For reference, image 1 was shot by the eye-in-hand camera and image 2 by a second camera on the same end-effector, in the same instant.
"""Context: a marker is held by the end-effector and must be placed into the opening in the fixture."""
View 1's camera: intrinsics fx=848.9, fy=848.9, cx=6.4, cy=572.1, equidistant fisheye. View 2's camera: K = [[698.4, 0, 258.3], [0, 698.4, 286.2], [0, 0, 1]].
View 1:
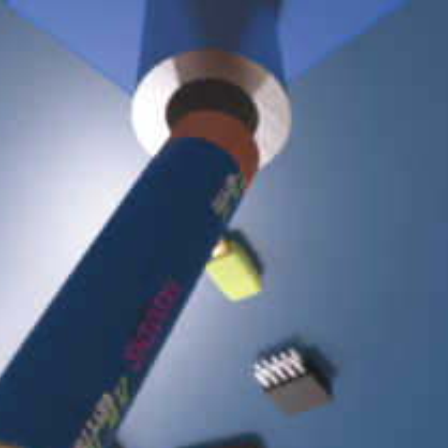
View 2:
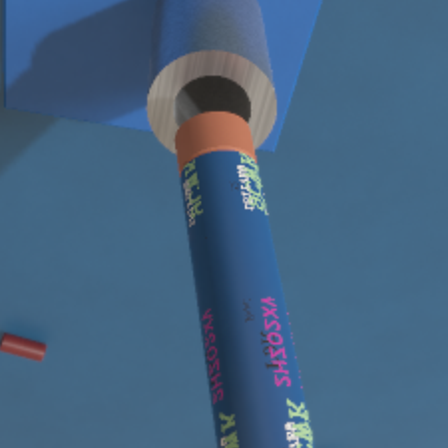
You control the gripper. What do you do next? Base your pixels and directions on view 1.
Swing the marker's back end 17 degrees right and 4 degrees farther from the camera, pivoting on its leading end. Shift the marker 1 mm left. Then guide it straight in.
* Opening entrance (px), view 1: [211, 117]
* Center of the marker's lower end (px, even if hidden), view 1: [216, 148]
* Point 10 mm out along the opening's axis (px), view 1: [211, 144]
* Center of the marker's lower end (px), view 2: [212, 134]
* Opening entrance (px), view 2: [212, 110]
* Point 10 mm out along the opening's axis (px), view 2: [213, 134]
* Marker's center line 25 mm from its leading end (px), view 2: [227, 225]
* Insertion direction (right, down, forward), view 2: [-0.07, -0.72, 0.69]
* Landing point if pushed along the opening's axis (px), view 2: [210, 108]
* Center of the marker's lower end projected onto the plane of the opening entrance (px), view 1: [216, 118]

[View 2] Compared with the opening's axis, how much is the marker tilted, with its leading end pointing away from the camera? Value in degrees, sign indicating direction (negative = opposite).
-17

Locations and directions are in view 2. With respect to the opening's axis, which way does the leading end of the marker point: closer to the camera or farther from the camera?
Closer
